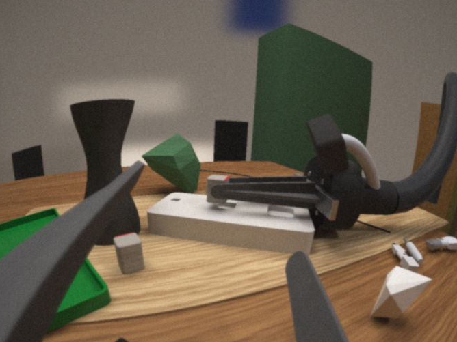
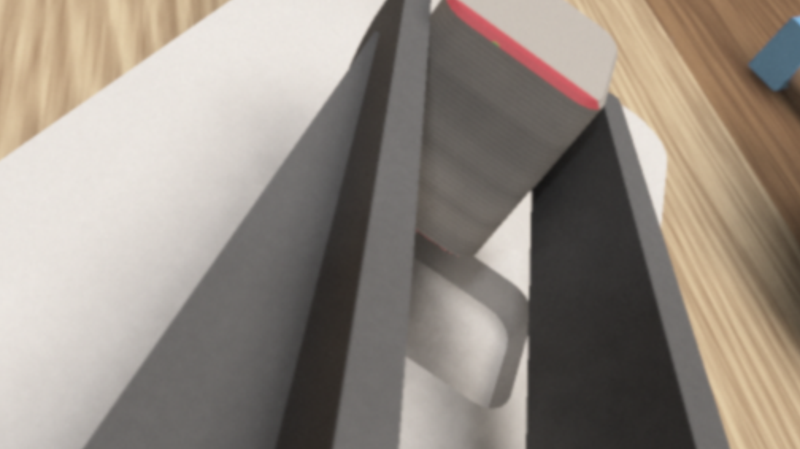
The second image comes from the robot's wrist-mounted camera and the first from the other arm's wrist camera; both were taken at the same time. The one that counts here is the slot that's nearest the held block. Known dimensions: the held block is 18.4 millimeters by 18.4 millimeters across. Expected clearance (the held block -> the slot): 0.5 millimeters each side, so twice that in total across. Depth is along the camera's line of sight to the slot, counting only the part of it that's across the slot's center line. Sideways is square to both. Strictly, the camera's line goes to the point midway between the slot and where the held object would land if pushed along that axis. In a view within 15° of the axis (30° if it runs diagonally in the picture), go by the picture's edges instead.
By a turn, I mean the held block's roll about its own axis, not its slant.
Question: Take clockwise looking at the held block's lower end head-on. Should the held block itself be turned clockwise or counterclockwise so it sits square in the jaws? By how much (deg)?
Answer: clockwise, 15°
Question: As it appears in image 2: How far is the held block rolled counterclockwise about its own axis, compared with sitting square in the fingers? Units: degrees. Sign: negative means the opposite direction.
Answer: -15
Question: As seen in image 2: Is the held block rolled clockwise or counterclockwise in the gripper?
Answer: clockwise
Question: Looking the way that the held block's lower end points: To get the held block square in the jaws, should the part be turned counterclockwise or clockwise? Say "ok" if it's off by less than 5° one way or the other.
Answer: counterclockwise
